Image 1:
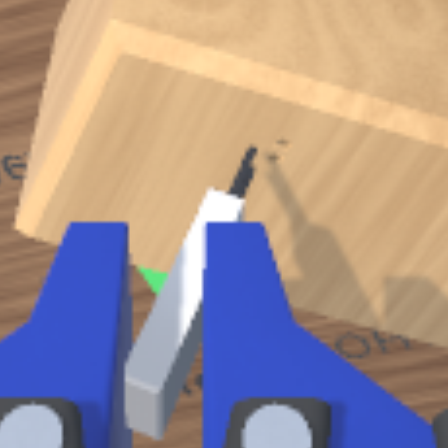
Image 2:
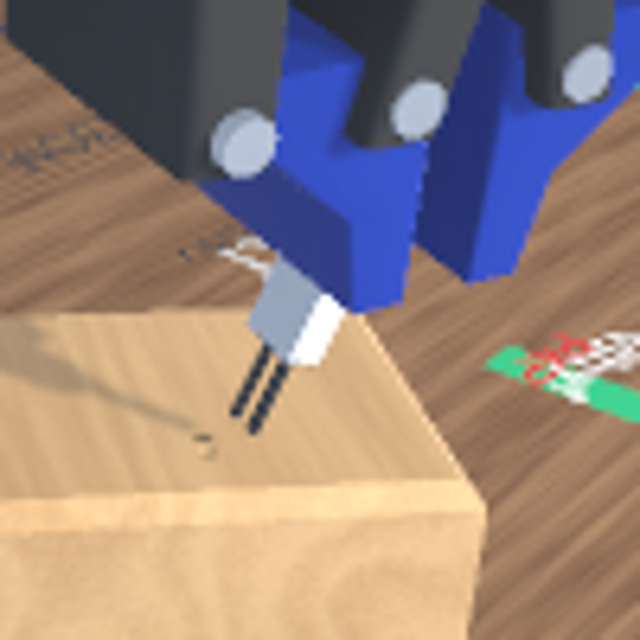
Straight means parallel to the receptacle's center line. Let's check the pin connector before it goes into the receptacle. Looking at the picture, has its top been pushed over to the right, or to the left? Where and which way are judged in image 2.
Right
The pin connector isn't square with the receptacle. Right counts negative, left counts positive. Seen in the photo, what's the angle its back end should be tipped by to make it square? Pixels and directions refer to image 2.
19°
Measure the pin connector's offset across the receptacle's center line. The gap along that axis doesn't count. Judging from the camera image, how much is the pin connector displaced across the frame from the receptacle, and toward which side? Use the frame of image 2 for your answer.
3 mm toward the right
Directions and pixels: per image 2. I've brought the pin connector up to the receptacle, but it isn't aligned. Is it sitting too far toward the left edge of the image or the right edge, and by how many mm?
The right edge, 3 mm
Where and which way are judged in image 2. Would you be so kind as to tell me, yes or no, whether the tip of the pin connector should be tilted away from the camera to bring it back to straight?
Yes
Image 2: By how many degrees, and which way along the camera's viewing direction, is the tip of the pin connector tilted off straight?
6° toward the camera
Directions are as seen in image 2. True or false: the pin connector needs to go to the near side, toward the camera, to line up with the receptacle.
True
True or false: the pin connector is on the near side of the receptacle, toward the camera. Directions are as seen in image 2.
False
